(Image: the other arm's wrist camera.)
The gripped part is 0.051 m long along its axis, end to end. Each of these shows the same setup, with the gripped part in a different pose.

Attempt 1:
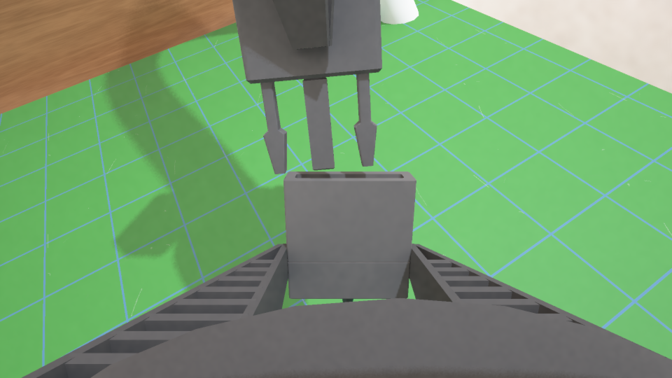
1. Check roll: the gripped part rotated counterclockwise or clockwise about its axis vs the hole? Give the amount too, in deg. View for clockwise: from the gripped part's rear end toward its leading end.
counterclockwise, 1°
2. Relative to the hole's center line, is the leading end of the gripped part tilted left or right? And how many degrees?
right, 5°
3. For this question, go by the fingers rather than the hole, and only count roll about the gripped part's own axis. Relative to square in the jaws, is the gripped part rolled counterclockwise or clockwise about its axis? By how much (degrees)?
counterclockwise, 17°
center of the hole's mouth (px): [349, 175]

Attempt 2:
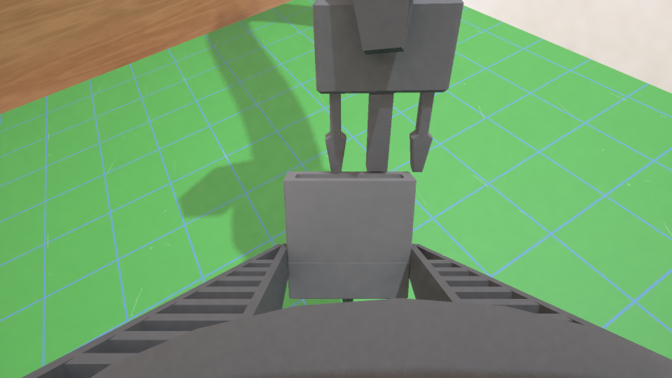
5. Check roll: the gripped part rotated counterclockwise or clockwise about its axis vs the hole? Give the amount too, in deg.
0°
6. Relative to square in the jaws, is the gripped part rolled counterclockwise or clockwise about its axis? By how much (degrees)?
counterclockwise, 21°
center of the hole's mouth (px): [349, 175]
